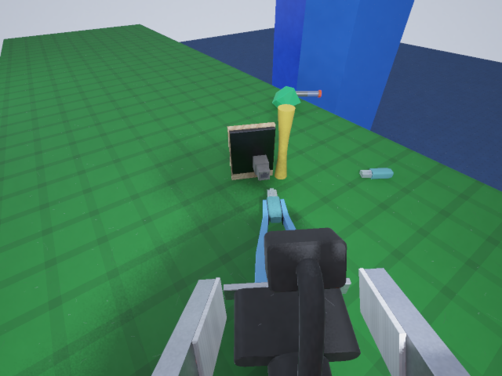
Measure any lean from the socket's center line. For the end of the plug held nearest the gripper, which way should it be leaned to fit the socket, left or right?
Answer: right
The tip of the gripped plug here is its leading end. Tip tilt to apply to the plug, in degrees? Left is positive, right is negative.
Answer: +7°
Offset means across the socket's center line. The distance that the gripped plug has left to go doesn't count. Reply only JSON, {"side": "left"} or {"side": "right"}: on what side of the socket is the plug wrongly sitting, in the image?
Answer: {"side": "right"}
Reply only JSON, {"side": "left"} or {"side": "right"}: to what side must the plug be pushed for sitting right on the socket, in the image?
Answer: {"side": "left"}
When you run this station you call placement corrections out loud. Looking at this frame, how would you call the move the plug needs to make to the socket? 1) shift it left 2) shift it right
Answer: 1
